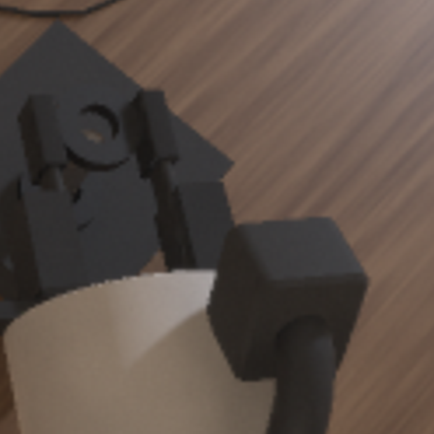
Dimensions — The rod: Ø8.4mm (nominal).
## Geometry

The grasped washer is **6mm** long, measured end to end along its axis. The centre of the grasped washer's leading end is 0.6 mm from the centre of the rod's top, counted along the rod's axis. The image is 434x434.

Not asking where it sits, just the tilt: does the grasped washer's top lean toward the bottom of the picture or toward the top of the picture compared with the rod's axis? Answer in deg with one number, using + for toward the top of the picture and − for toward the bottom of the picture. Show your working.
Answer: Bottom at (92, 131)
10 mm back along its center line: (102, 117)
If it were straight, that would be at (101, 117)
The difference has a component of 0.2 px toward the bottom of the picture
At about 3.09 px/mm, that's 0.2 / 3.09 = 0.1 mm
Its top leans asin(0.1 / 10) = 1° that way, so its bottom points toward the top of the picture
Final answer: -1
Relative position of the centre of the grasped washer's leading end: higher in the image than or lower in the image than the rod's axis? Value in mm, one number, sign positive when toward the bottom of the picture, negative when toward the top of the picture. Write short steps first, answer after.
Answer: Bottom at (92, 131), rod at (93, 140)
Gap along the axis ≈ 0.6 mm
Pushed straight on, it lands at (91, 132)
Its miss has a component of 7.8 px toward the top of the picture
Scale that way ≈ 3.06 px/mm
Offset = 7.8 / 3.06 = 2.5 mm
Final answer: -2.5
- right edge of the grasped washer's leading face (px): (134, 133)
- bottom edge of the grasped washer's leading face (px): (97, 171)
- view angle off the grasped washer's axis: 31 degrees
